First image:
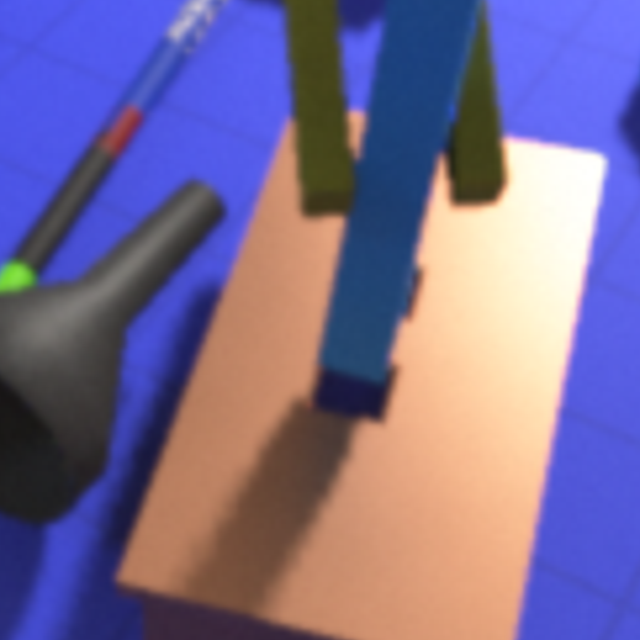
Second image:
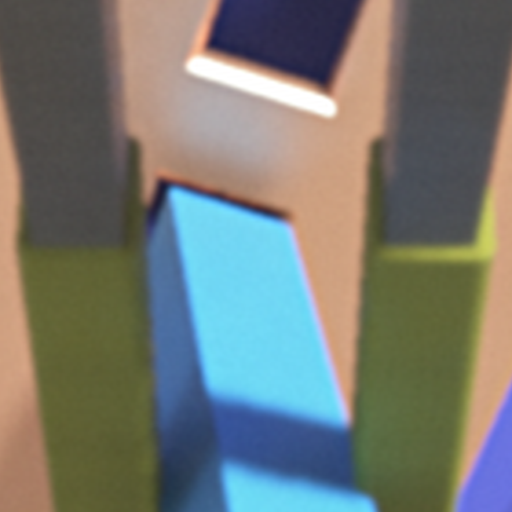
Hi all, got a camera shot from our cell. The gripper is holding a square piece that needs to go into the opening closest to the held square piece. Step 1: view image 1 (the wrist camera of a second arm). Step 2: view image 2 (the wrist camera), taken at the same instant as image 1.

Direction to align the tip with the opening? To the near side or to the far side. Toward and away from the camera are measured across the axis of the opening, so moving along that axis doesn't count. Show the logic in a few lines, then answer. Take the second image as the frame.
The second image: tip at (208, 261), opening at (201, 256)
The first image: tip at (356, 351), opening at (352, 385)
Let g be the gap along the axis, d the offset away from the second image's camera, and s the offset to the right in the second image
s ≈ 0.6 mm
In the second image it looks 0.5 mm out along the axis: 0.42 g + 0.91 d = 0.5
In the first image it looks 5.8 mm out along the axis: 0.65 g - 0.73 d + 0.21 s = 5.8
Solving: g = 6.2 mm, d = -2.3 mm
=> Far side
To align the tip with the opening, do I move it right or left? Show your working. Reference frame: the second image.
Tip at (208, 261), opening at (201, 256)
Gap along the axis ≈ 6.1 mm
Pushed straight in, it lands at (206, 234)
Its miss has a component of 6.3 px right
Scale that way ≈ 10.41 px/mm
Offset = 6.3 / 10.41 = 0.6 mm
=> Left
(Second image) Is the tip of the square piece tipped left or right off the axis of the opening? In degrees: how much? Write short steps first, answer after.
Tip at (208, 261)
30 mm back along its center line: (239, 411)
If it were straight, that would be at (218, 418)
The difference has a component of 21.1 px right
At about 12.17 px/mm, that's 21.1 / 12.17 = 1.7 mm
Its tail end leans asin(1.7 / 30) = 3° that way, so its tip points left
=> 3° left
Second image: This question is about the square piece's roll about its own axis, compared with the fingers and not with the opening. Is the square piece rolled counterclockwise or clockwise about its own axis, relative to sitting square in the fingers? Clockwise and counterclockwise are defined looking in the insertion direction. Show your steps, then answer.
Across its tip, its midline runs from (154, 244) to (261, 278)
Square in the fingers, that would run from (150, 263) to (265, 259)
So it's rolled about 21° clockwise
=> Clockwise
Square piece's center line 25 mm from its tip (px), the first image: (380, 244)
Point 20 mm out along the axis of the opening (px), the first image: (364, 306)
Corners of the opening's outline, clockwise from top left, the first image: (323, 350), (396, 366), (381, 422), (307, 405)
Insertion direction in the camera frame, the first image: [0.01, 0.65, 0.76]
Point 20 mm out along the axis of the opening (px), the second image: (207, 353)
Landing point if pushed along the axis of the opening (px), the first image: (353, 375)
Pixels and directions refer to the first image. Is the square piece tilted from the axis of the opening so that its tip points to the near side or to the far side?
Near side
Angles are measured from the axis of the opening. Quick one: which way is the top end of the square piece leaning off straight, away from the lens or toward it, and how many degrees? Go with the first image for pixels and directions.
Away from the lens, 2°
